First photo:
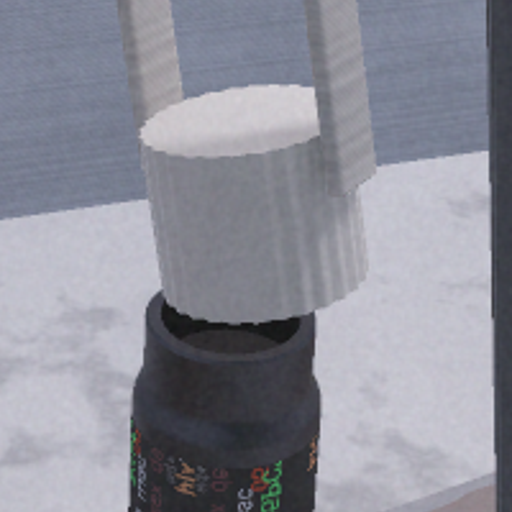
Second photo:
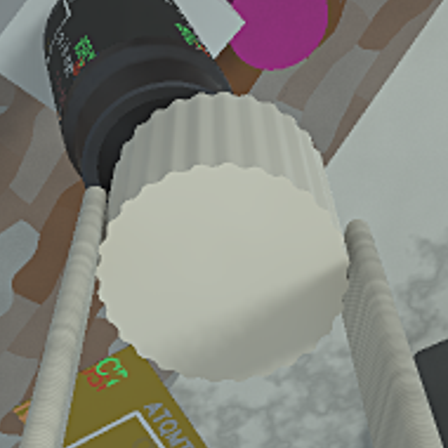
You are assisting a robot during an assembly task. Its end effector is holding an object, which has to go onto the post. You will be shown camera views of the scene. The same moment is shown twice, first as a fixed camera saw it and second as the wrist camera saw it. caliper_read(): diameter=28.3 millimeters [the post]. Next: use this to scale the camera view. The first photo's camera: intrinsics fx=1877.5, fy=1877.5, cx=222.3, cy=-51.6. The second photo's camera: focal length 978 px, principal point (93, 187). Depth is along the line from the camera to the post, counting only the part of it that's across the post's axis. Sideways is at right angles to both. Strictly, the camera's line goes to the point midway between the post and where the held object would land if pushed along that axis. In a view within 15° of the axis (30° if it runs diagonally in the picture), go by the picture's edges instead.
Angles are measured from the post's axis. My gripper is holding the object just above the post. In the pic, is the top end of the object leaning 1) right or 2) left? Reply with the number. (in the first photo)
2

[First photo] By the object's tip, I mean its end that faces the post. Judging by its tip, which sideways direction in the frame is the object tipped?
Right

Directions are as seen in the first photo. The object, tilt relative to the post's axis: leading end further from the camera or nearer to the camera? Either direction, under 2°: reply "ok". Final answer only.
Nearer

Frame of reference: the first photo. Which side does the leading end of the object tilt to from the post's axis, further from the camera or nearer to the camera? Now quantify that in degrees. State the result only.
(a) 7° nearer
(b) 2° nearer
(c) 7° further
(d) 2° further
a

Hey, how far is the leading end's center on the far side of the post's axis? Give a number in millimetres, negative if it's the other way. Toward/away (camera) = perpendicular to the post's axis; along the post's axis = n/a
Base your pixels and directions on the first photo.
-3.8

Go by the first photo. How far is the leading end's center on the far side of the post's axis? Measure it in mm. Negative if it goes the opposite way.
-3.8

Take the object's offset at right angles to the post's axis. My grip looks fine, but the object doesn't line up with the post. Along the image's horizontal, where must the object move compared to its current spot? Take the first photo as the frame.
To the left of it.
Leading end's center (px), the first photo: (265, 277)
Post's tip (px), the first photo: (231, 314)
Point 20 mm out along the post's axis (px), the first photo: (236, 207)
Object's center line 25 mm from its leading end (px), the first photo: (245, 131)
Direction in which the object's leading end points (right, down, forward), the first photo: [0.13, 0.96, 0.23]
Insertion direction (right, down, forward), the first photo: [-0.04, 0.93, 0.36]
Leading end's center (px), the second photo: (218, 192)
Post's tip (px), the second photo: (166, 163)
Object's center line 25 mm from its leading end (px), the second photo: (220, 271)
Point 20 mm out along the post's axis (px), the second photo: (191, 221)
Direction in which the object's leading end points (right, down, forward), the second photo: [0.10, -0.42, 0.90]
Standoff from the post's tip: 9.6 mm
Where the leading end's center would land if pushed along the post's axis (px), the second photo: (205, 166)
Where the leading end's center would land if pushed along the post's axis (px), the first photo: (262, 329)

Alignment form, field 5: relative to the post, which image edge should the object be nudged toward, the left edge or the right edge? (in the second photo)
Left edge
